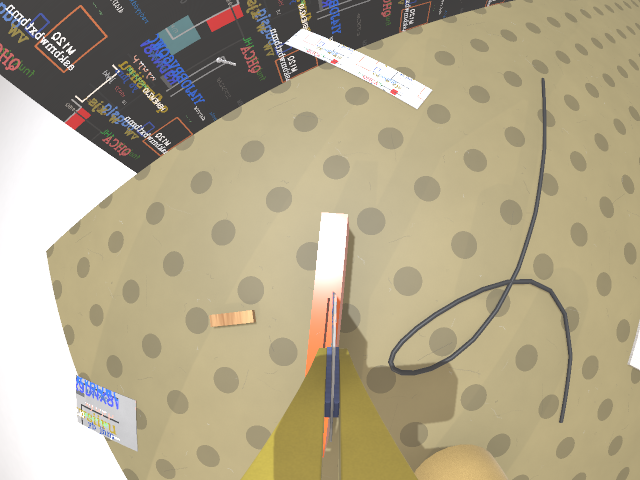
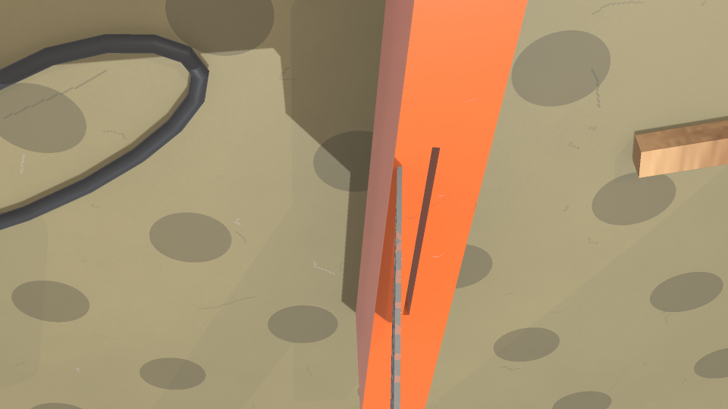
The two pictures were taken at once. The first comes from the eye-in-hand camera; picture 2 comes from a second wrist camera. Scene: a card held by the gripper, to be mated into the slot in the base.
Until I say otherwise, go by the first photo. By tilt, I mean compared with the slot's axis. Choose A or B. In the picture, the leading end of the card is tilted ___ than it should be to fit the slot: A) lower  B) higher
B
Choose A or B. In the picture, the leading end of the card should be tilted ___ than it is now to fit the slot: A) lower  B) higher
A
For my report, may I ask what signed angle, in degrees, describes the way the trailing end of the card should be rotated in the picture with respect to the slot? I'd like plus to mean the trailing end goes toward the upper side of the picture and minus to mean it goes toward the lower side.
+4°
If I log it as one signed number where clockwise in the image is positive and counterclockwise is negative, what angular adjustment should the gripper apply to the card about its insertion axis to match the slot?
4°
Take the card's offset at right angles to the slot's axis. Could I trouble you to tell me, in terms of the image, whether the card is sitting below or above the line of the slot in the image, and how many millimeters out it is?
Above, 3.9 mm
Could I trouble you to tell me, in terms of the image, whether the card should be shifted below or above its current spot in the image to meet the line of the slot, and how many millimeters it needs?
Below, 3.9 mm
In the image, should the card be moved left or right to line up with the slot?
Left
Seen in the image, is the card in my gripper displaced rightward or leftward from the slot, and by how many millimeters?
Rightward, 4.8 mm
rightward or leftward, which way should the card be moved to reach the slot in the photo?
leftward
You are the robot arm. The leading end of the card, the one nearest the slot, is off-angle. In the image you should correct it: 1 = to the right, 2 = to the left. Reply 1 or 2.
1
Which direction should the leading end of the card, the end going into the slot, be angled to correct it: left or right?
right
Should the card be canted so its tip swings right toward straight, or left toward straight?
Right
